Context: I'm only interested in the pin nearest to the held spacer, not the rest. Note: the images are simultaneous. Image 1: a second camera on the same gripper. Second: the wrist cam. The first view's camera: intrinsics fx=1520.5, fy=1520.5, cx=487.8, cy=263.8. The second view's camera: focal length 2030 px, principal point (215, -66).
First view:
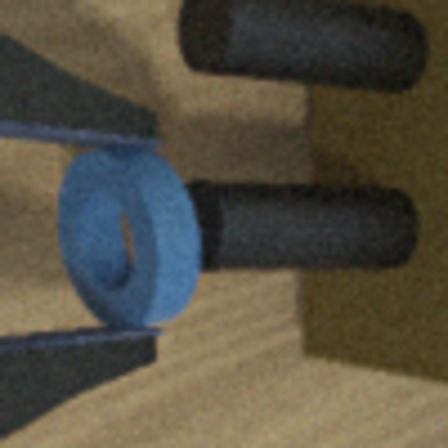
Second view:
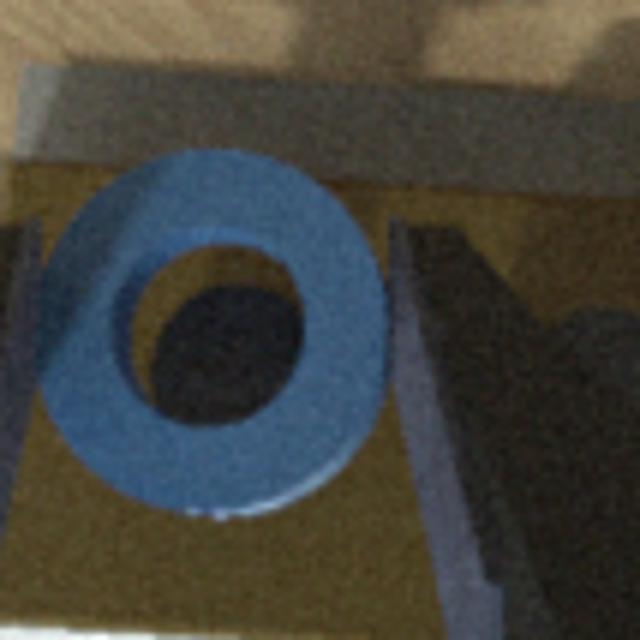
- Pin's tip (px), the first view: (195, 226)
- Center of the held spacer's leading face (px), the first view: (149, 233)
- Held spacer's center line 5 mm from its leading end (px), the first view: (107, 241)
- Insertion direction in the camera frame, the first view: [0.69, -0.01, 0.72]
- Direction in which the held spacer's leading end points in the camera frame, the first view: [0.70, -0.18, 0.69]
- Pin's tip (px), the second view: (237, 370)
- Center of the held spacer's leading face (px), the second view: (223, 337)
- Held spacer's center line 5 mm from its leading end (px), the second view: (207, 326)
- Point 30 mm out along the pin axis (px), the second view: (244, 313)
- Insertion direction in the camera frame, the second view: [0.00, 0.29, 0.96]
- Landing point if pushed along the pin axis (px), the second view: (223, 345)
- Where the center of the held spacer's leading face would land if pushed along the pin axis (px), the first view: (188, 233)
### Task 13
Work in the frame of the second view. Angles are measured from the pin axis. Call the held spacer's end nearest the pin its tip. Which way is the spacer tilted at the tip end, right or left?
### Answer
Right
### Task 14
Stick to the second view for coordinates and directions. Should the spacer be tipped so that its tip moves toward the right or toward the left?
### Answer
Its tip should move toward the left.
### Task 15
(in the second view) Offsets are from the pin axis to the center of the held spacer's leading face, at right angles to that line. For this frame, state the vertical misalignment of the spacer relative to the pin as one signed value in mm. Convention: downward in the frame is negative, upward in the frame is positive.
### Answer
+1 mm
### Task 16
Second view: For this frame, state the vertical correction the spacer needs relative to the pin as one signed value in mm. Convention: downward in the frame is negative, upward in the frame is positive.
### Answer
-1 mm
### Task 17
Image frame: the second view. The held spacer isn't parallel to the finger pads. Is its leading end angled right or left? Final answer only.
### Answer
Right
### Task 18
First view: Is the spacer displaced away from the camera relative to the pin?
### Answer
Yes
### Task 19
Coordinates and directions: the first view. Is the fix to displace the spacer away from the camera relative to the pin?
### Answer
No
